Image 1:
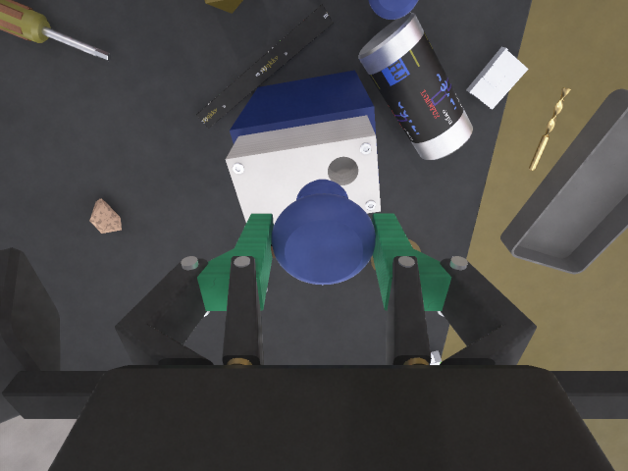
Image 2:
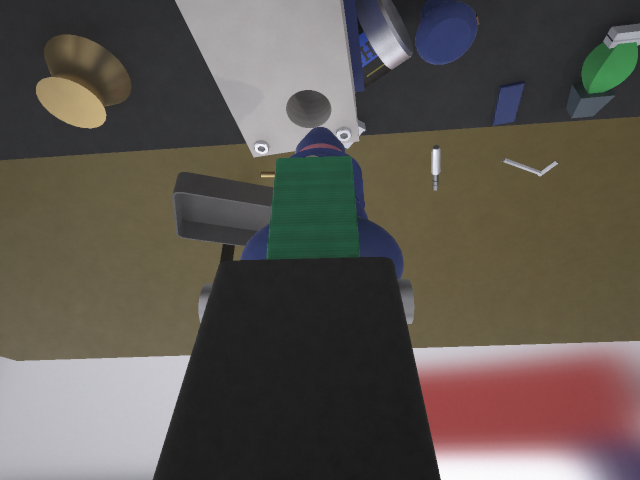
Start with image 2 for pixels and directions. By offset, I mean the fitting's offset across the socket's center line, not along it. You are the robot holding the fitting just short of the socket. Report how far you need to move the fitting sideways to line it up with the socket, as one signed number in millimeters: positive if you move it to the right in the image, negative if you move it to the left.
-3.7 mm
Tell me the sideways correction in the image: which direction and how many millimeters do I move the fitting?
Left, 3.7 mm
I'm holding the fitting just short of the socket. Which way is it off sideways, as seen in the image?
Right.
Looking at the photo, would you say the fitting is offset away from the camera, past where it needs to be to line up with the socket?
No
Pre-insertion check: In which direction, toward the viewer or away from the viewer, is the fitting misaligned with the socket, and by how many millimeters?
Toward the viewer, 11.7 mm
